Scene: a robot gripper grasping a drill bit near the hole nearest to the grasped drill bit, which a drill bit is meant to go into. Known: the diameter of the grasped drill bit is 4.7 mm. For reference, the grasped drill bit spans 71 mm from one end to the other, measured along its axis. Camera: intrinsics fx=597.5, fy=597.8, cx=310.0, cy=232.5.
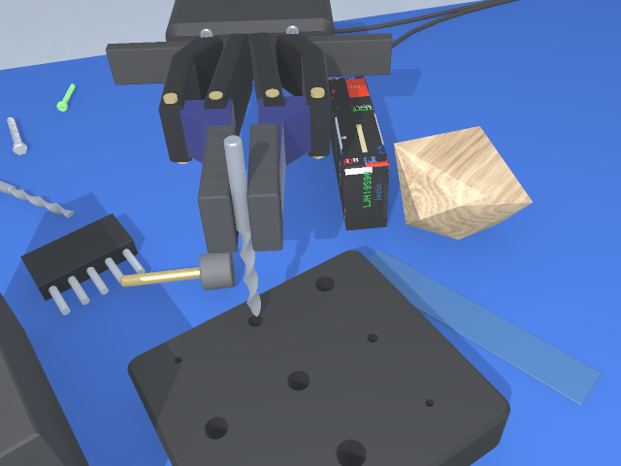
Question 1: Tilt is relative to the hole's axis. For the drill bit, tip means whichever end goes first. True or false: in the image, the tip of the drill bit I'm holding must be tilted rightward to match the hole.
True

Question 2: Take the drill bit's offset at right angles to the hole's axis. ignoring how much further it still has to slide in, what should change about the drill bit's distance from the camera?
make it closer

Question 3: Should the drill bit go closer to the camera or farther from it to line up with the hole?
Closer
